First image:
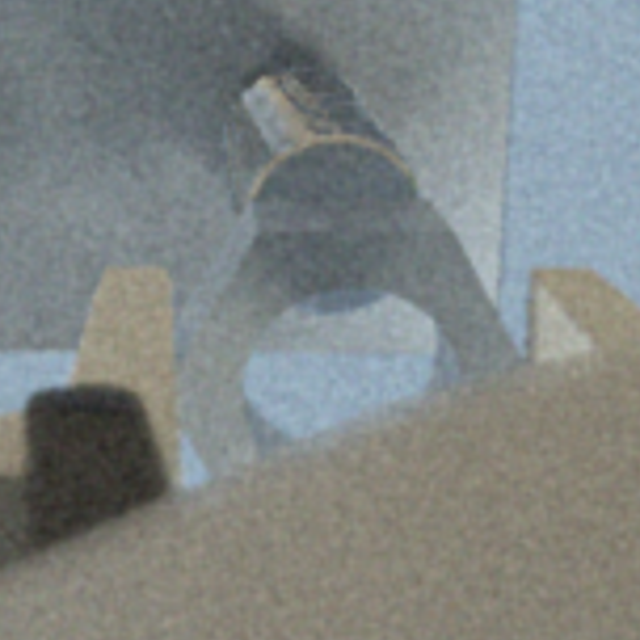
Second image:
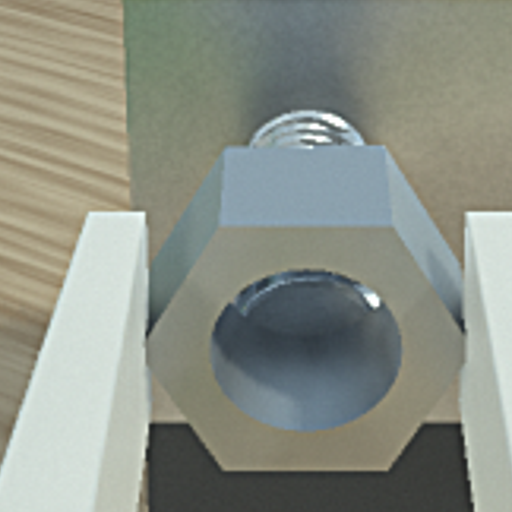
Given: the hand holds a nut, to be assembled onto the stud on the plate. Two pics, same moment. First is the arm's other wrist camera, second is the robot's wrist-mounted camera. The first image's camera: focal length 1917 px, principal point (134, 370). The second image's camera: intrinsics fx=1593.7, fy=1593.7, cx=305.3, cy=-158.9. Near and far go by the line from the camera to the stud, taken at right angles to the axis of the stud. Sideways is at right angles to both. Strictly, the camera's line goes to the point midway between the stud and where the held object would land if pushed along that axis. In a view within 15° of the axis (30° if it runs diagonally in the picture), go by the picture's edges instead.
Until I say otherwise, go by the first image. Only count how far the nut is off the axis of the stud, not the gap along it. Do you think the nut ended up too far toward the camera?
No
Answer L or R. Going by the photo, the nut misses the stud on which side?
L
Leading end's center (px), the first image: (335, 348)
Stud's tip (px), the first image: (334, 227)
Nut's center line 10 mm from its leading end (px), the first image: (346, 381)
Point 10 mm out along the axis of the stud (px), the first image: (347, 257)
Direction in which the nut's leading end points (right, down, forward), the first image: [0.01, -0.27, 0.96]
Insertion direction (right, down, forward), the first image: [0.00, -0.30, 0.95]
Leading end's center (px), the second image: (304, 262)
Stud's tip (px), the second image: (307, 351)
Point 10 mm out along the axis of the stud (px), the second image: (307, 416)
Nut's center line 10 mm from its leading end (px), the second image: (305, 326)
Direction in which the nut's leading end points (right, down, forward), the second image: [-0.01, -0.33, 0.94]
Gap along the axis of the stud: 1 mm
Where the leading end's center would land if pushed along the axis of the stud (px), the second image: (304, 258)
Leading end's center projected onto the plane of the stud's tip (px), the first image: (334, 346)
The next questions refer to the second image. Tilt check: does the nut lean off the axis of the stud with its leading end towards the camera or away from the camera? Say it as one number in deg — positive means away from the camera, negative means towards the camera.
-2
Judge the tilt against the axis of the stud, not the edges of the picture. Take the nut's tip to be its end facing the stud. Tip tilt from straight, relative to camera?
2° toward the camera.
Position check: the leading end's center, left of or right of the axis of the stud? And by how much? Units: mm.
0 mm
